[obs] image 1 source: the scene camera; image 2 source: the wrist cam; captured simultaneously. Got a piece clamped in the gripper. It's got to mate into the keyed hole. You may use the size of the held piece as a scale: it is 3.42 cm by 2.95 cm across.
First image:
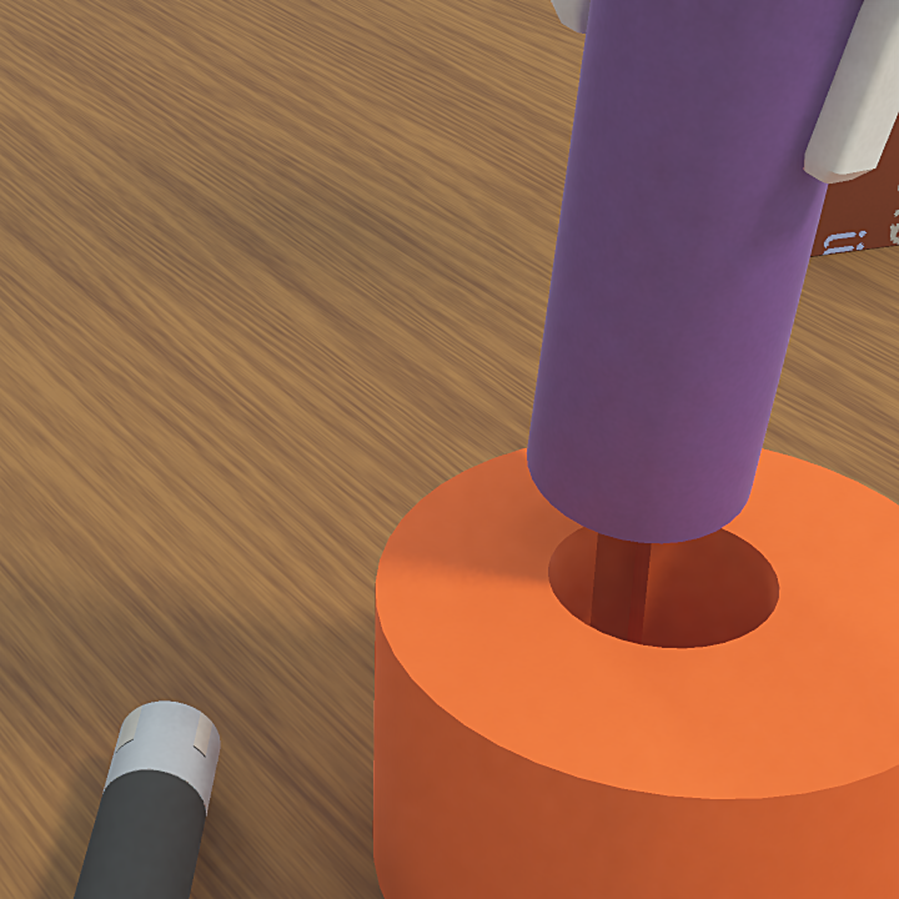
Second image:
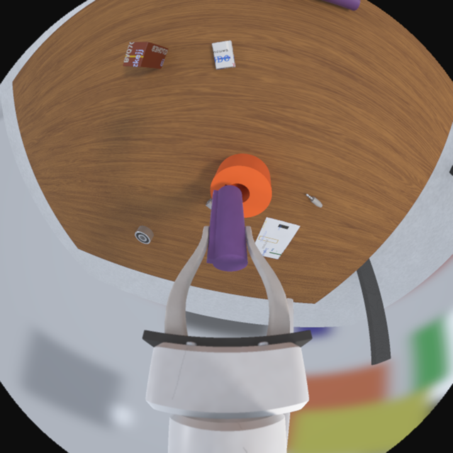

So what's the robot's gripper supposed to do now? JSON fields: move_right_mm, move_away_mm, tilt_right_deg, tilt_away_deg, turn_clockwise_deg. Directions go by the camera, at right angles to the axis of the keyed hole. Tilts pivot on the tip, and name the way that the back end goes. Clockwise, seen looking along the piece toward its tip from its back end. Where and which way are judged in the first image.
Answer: {"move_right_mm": 4.5, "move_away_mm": -8.8, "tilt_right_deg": -4, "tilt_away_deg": 9, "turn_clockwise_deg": 13}
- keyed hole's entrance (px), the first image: (663, 577)
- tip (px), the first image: (639, 464)
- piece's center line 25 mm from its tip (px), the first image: (669, 310)
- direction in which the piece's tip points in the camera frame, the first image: [-0.08, 0.75, 0.66]
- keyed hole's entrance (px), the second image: (237, 193)
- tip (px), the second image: (229, 195)
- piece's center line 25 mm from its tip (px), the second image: (229, 209)
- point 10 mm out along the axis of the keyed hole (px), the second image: (237, 198)
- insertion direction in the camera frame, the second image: [0.16, -0.72, 0.68]
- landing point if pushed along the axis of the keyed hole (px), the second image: (230, 190)
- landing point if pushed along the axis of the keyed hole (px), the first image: (632, 536)
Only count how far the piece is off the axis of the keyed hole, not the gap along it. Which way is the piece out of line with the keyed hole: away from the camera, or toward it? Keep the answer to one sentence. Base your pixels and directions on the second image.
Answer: It is out of line toward the camera.
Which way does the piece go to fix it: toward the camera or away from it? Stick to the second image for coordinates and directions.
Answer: Away from the camera, 2.2 mm.
